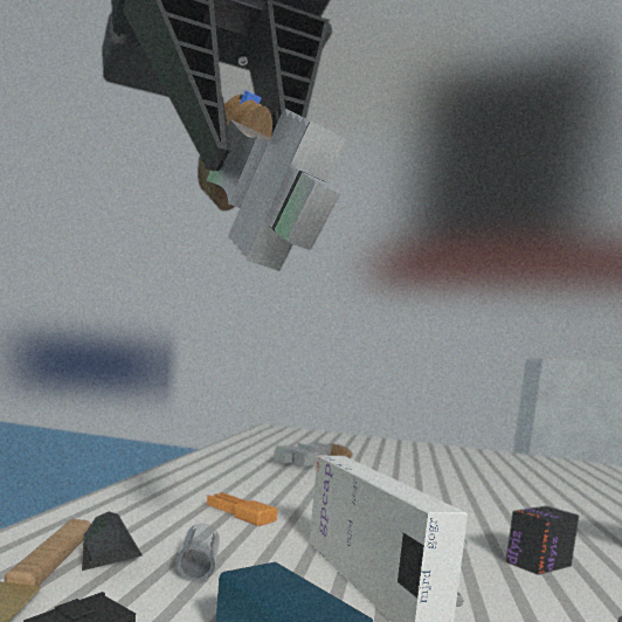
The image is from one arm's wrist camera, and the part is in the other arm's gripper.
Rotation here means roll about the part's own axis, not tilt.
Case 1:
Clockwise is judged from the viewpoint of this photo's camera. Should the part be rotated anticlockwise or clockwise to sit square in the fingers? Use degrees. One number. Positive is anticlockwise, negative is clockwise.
9.4
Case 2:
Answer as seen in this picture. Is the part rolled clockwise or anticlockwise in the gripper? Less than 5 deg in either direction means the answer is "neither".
Clockwise
